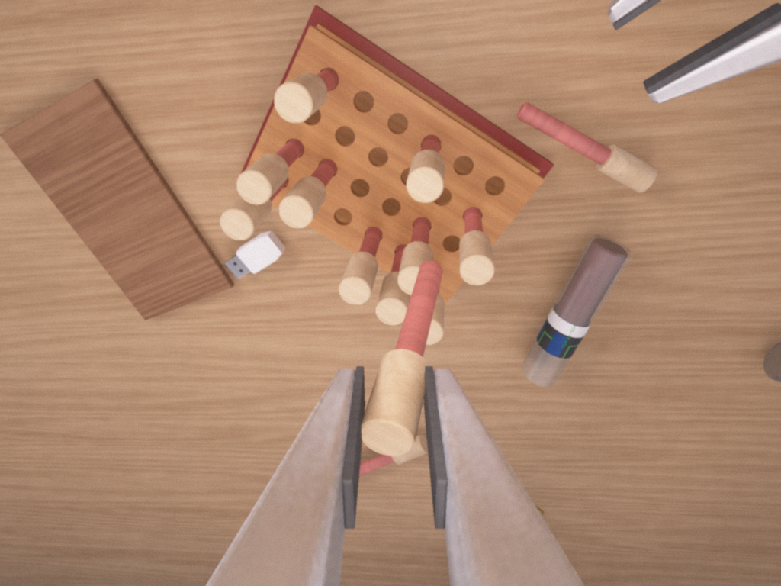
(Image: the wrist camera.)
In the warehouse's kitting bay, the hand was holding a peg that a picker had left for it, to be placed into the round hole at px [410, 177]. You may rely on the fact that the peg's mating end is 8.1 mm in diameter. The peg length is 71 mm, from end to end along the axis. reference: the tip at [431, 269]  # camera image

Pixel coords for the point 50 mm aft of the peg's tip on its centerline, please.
[403, 374]
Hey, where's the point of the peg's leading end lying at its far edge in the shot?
[430, 275]
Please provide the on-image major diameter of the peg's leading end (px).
17 px
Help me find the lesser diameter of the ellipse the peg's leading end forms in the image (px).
14 px
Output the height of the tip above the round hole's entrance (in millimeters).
78.9 mm
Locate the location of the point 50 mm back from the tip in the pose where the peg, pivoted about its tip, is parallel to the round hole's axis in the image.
[424, 358]
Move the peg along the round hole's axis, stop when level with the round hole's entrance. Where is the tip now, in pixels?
[437, 192]
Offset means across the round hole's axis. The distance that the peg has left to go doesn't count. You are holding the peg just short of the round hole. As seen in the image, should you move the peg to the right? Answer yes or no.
No
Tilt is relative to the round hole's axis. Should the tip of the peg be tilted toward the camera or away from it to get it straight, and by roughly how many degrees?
Away from the camera, 8°
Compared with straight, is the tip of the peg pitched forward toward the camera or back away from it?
The tip is pitched forward toward the camera.
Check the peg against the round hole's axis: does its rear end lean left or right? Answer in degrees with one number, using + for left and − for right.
5
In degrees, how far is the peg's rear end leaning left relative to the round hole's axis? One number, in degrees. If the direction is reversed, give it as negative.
5
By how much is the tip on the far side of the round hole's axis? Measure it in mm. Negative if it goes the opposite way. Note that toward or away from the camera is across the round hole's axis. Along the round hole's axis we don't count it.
5.3
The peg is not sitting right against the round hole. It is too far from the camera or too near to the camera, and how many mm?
Too far from the camera, by 5.3 mm.
